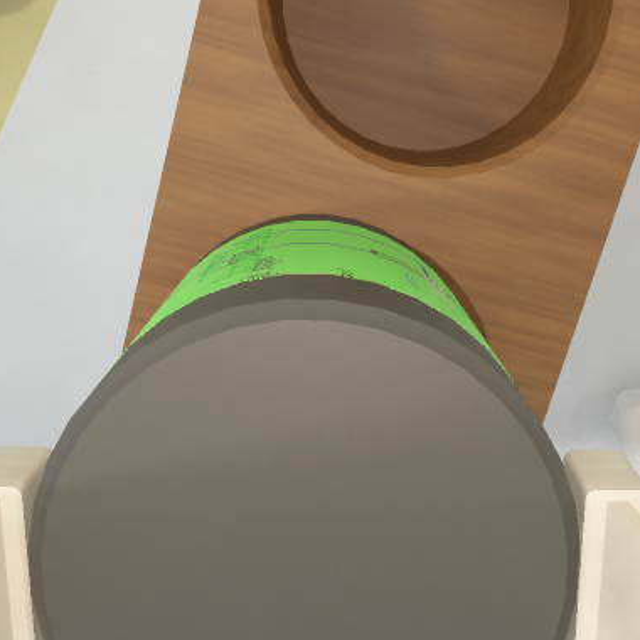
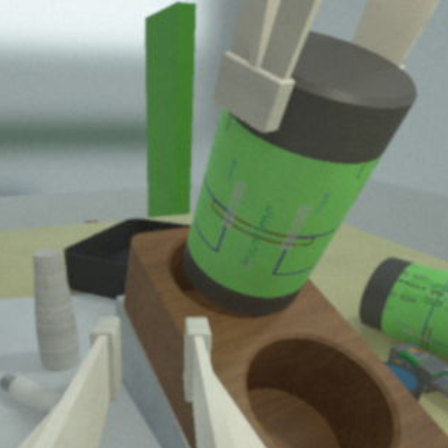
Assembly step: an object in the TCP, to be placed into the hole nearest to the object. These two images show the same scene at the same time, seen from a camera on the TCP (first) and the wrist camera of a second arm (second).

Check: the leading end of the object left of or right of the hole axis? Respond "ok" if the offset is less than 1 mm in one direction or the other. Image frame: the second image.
right

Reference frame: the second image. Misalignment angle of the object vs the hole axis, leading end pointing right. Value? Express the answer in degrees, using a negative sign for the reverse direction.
-1

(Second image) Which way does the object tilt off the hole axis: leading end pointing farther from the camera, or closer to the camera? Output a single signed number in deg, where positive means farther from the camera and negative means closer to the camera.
2

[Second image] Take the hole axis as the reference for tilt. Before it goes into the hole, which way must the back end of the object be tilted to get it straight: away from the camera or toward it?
The back end must be tilted 2° away from the camera.

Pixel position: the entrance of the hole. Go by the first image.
[328, 391]

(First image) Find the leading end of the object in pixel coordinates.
[314, 371]

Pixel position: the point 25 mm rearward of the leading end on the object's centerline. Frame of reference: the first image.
[313, 401]

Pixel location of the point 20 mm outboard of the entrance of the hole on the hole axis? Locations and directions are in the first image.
[326, 419]

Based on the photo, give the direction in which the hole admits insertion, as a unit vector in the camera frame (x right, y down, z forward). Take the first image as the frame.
[-0.01, -0.30, 0.95]

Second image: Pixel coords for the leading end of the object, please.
[240, 271]

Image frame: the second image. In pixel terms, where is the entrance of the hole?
[230, 270]

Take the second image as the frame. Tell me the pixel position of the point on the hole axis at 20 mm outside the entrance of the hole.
[240, 241]

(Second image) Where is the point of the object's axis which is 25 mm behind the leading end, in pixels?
[255, 236]

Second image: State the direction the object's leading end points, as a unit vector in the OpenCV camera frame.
[-0.18, 0.64, 0.75]

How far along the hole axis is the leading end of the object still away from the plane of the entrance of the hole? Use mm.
1.5 mm

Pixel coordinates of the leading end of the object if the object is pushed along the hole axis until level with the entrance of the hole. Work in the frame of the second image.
[239, 273]

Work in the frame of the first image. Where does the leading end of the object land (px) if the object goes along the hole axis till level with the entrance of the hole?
[314, 369]
